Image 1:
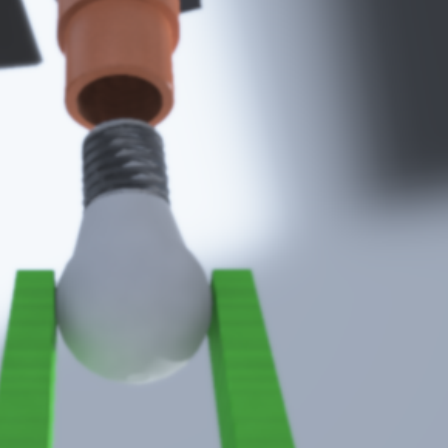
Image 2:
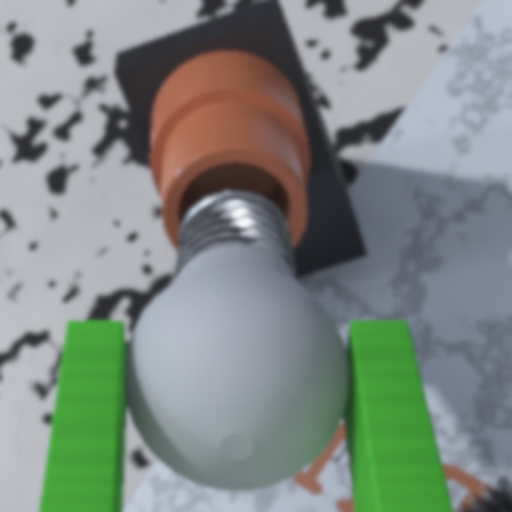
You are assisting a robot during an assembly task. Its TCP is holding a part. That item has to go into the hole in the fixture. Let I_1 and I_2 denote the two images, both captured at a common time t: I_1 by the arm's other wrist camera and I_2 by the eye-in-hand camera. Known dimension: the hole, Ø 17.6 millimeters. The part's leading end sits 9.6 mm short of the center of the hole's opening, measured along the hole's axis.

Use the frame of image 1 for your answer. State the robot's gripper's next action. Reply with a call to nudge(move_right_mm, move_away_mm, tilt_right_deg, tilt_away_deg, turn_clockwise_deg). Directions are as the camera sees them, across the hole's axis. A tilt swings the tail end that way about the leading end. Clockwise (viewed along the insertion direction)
nudge(-0.4, -0.7, -2, 0, 0)
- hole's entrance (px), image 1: [119, 103]
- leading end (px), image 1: [122, 144]
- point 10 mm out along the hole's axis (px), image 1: [120, 143]
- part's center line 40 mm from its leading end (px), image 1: [134, 331]
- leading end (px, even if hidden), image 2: [234, 239]
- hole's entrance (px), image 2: [234, 213]
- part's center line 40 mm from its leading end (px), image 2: [236, 402]
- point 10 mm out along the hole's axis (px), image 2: [237, 245]
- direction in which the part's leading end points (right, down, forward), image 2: [0.04, -0.50, 0.87]
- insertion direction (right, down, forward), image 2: [0.00, -0.50, 0.87]
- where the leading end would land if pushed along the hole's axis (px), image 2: [231, 209]
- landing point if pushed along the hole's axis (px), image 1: [121, 105]

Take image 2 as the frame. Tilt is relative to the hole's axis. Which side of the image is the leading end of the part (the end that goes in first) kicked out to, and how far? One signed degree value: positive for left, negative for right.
-2°

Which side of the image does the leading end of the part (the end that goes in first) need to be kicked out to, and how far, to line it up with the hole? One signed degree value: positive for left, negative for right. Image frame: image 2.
2°
